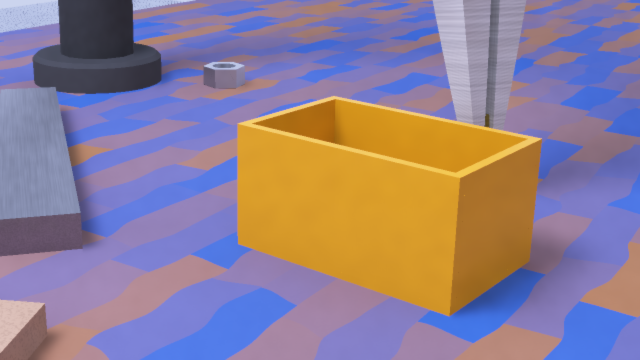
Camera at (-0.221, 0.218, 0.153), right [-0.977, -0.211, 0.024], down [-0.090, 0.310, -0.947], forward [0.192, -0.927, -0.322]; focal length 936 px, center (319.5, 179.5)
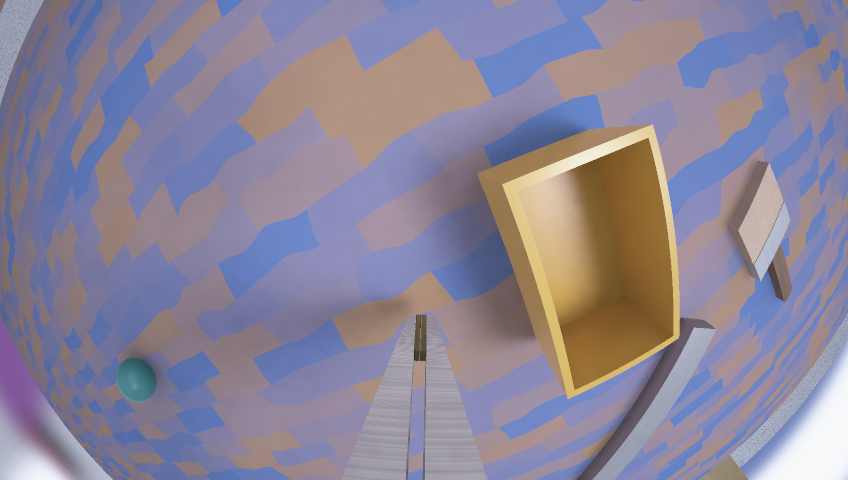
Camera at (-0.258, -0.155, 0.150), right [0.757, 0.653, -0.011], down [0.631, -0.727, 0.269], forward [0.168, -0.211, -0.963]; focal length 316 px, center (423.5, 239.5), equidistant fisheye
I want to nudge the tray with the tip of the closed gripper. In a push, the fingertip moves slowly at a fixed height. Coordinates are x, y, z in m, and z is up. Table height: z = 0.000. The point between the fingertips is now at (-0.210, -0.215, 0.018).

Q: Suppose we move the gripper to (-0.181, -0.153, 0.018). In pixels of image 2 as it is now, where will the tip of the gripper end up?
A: (552, 265)

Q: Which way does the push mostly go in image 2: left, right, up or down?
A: right

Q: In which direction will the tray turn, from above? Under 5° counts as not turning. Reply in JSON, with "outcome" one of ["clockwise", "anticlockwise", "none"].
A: {"outcome": "none"}

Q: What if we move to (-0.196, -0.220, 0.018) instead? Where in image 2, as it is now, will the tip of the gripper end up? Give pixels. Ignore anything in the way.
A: (435, 343)

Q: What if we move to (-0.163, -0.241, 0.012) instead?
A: (453, 388)

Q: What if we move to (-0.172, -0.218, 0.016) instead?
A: (472, 361)

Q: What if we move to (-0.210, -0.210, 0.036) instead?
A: (427, 333)

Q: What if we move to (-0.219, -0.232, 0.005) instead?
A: (387, 319)
